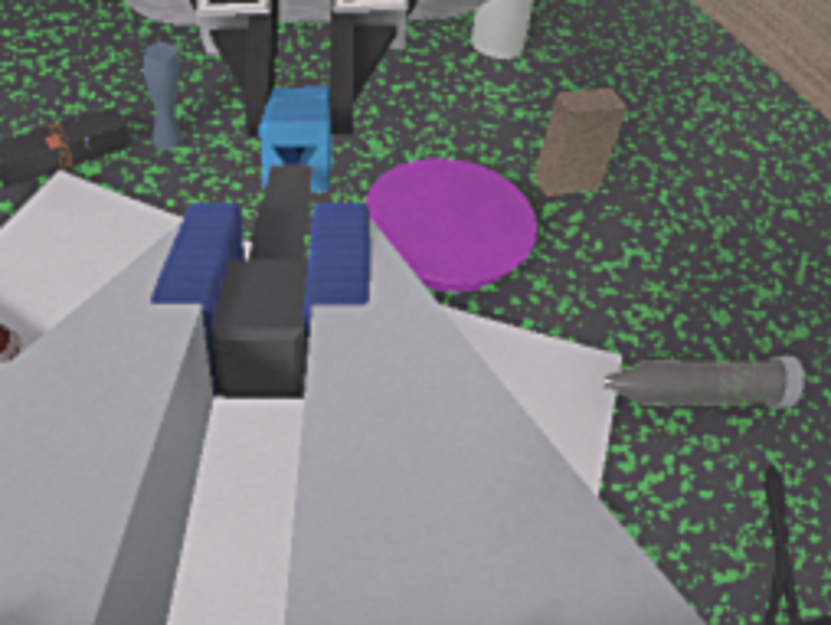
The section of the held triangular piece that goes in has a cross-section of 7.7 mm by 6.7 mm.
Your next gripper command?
It's lined up and straight, so guide it straight in.
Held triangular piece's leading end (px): [292, 176]
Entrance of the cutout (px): [295, 158]
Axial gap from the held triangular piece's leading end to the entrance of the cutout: 8.6 mm
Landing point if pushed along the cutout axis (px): [295, 158]
